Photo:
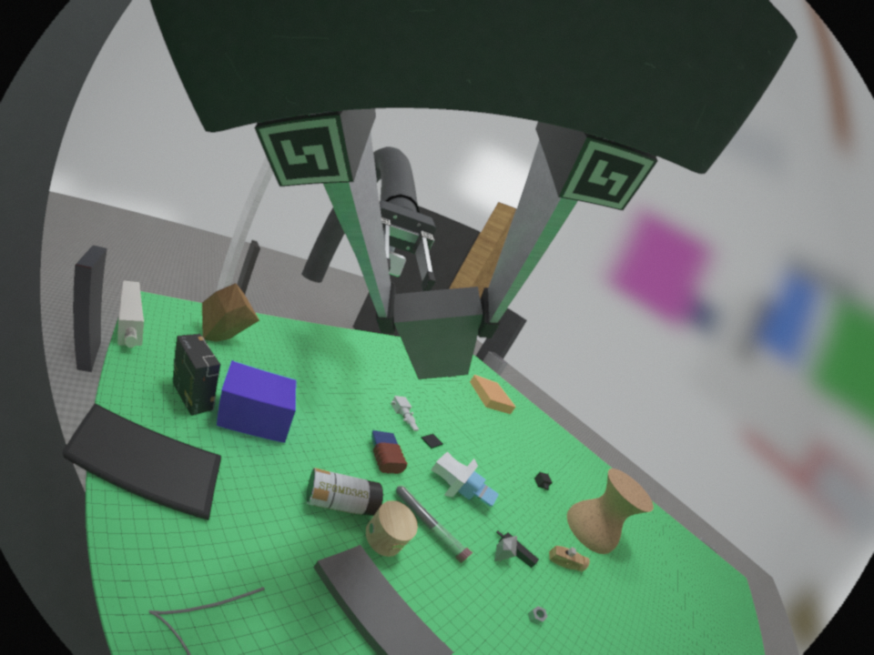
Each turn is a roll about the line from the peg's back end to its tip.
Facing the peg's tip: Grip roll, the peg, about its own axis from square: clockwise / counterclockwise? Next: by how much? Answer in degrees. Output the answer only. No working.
Clockwise, 7 degrees
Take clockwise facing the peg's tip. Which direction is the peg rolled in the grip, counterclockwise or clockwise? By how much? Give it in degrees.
Clockwise, 7 degrees
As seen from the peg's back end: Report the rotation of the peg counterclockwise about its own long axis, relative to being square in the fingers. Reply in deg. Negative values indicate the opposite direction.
7
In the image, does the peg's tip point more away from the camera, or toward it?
Away
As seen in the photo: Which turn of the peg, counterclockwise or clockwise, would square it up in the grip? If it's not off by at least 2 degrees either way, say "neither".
Clockwise
